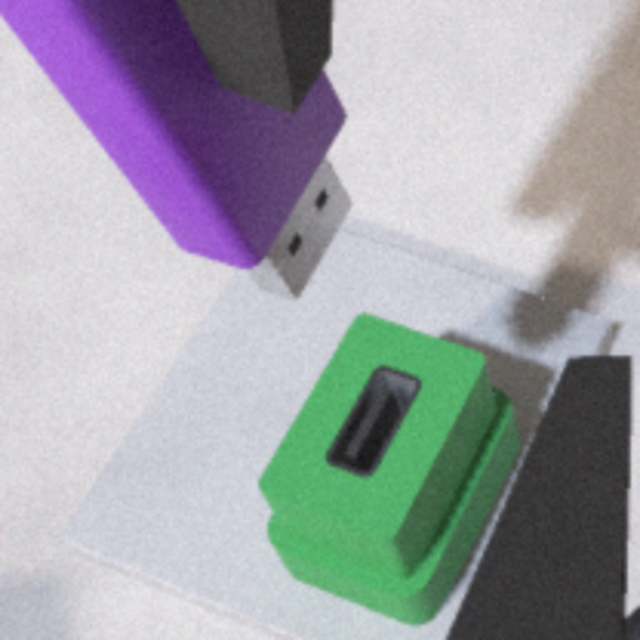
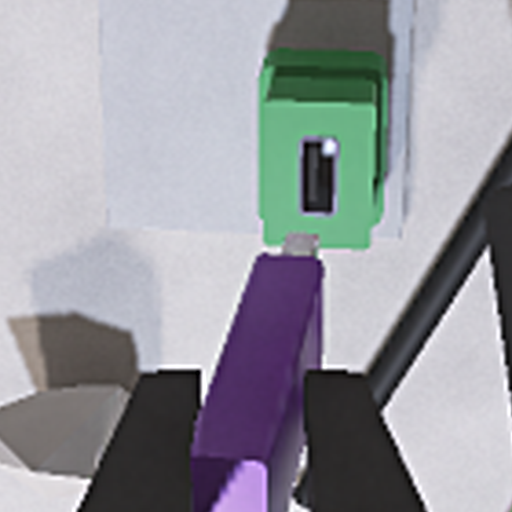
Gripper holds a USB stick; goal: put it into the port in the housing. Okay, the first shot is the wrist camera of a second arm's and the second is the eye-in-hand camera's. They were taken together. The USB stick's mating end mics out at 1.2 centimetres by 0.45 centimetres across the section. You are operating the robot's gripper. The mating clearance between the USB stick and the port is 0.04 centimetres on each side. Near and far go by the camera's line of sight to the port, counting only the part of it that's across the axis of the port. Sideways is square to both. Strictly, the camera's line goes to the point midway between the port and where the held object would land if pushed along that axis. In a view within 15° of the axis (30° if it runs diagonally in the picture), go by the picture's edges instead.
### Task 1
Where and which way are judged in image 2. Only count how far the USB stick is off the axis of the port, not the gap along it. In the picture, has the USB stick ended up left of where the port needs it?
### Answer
Yes
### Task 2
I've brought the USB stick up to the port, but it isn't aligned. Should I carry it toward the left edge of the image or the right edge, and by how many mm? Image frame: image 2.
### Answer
The right edge, 0.6 mm
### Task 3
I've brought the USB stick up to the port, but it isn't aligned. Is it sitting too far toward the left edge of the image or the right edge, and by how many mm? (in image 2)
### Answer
The left edge, 0.6 mm
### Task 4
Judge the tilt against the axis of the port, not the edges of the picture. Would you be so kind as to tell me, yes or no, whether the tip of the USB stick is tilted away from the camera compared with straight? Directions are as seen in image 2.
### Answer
No
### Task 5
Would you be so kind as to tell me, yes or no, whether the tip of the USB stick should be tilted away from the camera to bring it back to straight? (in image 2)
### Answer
Yes
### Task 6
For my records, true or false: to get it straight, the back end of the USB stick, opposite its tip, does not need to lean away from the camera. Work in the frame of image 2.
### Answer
True
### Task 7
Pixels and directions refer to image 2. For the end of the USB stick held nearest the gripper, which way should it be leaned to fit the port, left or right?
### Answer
right
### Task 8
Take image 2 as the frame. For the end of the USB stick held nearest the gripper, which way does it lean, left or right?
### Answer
left
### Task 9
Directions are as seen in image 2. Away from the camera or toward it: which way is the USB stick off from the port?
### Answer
toward
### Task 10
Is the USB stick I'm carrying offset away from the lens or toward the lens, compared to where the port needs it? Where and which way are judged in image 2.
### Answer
It's offset toward the lens.
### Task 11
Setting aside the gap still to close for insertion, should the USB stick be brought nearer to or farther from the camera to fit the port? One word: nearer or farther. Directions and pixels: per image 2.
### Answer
farther
